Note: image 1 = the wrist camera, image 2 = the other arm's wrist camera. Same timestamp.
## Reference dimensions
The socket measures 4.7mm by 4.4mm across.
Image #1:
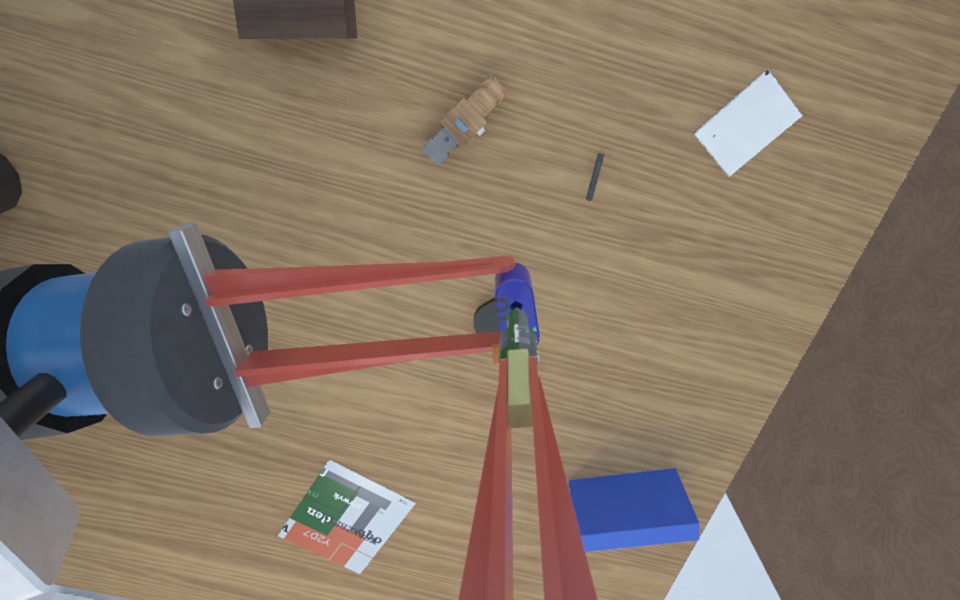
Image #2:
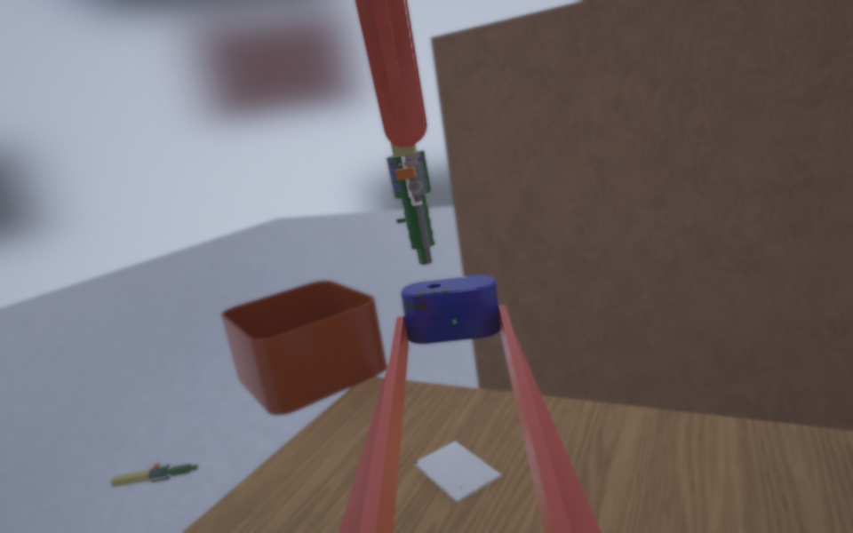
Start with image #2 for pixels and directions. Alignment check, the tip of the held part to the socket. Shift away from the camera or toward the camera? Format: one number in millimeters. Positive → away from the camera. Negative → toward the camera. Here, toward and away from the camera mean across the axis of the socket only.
-0.3
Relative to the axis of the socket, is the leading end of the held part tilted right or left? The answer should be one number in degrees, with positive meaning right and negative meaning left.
3
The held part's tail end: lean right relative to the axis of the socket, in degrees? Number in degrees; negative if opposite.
-3
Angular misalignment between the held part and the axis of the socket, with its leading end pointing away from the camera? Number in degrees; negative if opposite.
1
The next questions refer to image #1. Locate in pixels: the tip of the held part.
(517, 313)
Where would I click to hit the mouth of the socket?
(516, 307)
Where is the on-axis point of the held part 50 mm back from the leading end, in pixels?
(519, 388)
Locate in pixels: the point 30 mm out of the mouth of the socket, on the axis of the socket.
(520, 349)
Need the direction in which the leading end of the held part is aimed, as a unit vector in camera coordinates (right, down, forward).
[0.04, -0.38, 0.93]
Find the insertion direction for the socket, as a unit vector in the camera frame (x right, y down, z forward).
[0.02, -0.42, 0.91]
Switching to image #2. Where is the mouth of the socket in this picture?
(433, 285)
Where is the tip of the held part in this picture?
(426, 263)
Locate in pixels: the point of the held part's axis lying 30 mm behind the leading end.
(407, 166)
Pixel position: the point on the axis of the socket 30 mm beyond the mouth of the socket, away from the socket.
(421, 190)
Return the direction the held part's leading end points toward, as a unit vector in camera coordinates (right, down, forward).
[0.18, 0.94, 0.28]
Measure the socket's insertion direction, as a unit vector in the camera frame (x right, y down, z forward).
[0.13, 0.95, 0.27]
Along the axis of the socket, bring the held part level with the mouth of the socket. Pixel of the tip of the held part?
(429, 286)
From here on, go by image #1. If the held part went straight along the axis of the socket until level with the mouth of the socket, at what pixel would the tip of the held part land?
(516, 303)
